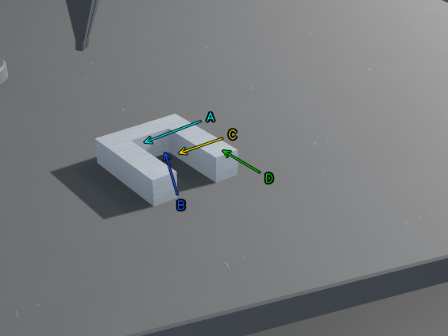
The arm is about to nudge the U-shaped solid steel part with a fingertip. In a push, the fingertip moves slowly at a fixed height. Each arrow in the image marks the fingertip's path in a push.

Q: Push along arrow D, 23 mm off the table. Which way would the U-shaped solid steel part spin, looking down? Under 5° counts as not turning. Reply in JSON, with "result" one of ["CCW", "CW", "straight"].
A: {"result": "CCW"}
